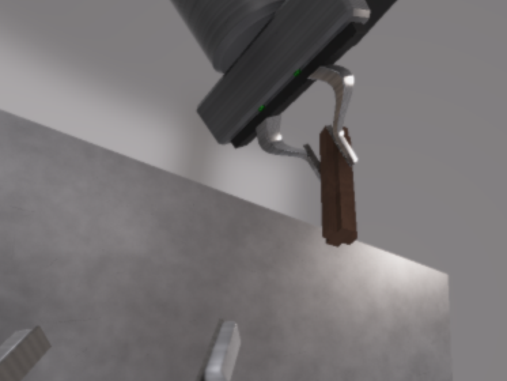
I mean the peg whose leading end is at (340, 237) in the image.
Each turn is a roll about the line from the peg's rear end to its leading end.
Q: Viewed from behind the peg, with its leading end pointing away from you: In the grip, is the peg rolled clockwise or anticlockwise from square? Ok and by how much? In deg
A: 15° clockwise
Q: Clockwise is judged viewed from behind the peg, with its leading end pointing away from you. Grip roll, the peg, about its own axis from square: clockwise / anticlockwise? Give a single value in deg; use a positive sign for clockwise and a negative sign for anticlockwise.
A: 15
